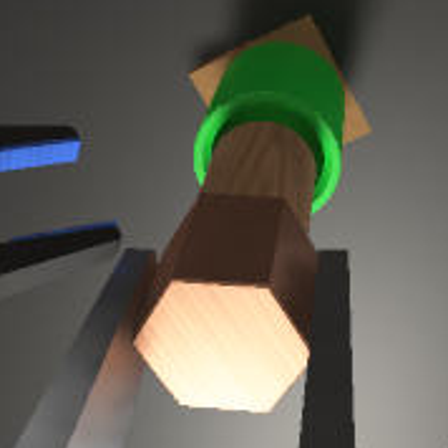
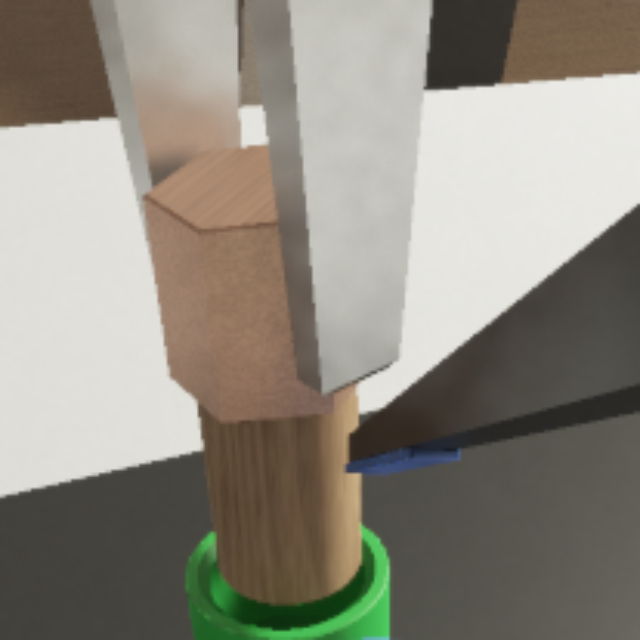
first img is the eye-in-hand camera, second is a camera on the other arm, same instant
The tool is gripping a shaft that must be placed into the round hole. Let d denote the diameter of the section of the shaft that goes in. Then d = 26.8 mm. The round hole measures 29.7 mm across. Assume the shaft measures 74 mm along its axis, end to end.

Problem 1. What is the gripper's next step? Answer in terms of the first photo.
It's lined up and straight, so slide it straight in.
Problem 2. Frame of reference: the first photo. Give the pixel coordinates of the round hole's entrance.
[266, 161]
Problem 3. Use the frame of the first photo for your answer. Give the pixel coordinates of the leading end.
[264, 166]
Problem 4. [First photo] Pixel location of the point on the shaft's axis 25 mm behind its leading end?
[252, 215]
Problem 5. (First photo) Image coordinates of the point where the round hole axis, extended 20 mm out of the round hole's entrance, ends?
[257, 200]
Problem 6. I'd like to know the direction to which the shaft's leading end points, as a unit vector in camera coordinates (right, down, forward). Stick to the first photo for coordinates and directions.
[0.00, -0.51, 0.86]
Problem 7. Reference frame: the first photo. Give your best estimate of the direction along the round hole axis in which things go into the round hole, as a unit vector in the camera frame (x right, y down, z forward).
[0.00, -0.51, 0.86]
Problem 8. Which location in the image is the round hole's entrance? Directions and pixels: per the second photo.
[285, 567]
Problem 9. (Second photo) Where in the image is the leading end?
[289, 562]
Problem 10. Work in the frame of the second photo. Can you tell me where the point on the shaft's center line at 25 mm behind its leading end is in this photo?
[281, 454]
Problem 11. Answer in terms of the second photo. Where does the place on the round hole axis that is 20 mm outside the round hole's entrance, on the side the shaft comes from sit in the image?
[278, 483]
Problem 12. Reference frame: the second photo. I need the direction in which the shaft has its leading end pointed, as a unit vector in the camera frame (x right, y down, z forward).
[0.13, 0.76, 0.64]
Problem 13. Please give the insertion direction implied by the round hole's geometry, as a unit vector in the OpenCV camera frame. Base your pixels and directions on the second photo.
[0.13, 0.76, 0.64]
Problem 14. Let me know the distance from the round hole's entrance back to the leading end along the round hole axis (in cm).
0.12
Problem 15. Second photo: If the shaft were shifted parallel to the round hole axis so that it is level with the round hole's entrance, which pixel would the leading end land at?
[290, 567]
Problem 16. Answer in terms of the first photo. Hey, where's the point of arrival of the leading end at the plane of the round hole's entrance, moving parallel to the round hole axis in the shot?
[264, 164]
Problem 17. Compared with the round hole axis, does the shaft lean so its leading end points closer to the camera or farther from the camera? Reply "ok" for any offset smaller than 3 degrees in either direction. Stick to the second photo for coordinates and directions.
ok
